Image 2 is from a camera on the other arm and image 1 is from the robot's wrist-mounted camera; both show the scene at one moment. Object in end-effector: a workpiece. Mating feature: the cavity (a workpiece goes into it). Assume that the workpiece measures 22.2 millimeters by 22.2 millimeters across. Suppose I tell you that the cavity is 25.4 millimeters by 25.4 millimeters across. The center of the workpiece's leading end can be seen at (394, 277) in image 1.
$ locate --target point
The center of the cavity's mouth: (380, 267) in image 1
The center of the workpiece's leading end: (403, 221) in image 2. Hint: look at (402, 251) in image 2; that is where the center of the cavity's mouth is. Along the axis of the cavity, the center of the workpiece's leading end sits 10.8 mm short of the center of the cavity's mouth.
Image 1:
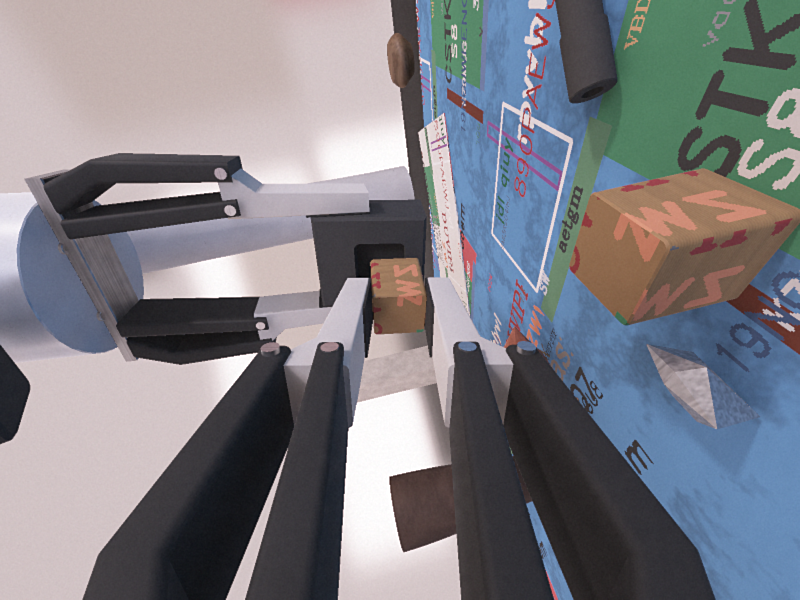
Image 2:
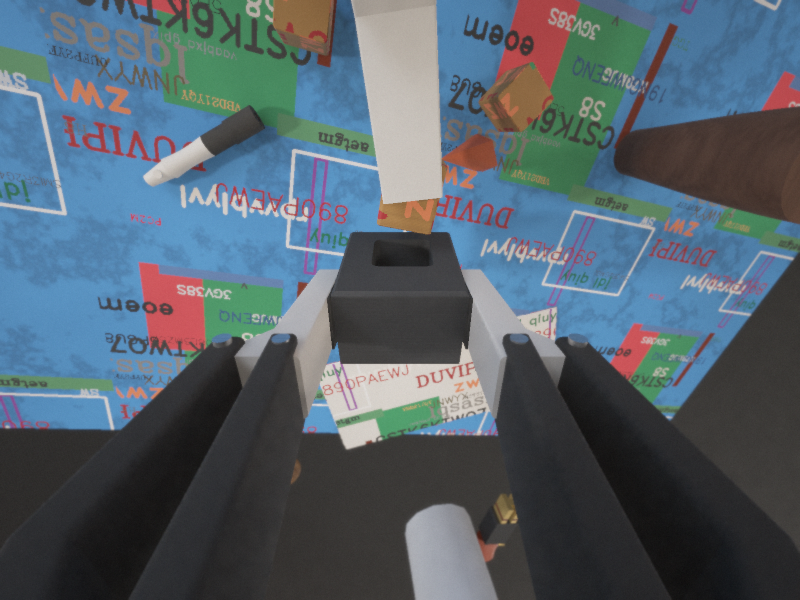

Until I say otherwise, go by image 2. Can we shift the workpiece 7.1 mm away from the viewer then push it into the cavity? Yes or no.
No. That move goes the wrong way. Tilt the workpiece's rear end 11° to the left and 3° toward the viewer, pivoting on its leading end. Move the workpiece 7.1 mm toward the viewer. Then guide it straight in.
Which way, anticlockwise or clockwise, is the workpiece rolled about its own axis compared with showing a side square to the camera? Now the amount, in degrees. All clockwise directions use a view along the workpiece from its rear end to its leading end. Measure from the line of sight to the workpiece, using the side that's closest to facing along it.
anticlockwise, 5°
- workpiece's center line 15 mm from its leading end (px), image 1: (397, 298)
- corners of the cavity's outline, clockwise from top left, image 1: (353, 244), (405, 243), (405, 289), (356, 289)
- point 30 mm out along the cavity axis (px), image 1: (379, 297)
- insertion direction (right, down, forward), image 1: [-0.04, -0.51, 0.86]
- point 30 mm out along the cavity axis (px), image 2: (402, 179)
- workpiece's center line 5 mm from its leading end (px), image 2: (405, 210)
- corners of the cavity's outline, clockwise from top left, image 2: (374, 239), (429, 239), (434, 266), (370, 266)
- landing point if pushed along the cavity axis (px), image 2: (403, 244)
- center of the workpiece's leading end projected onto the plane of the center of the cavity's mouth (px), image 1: (394, 268)
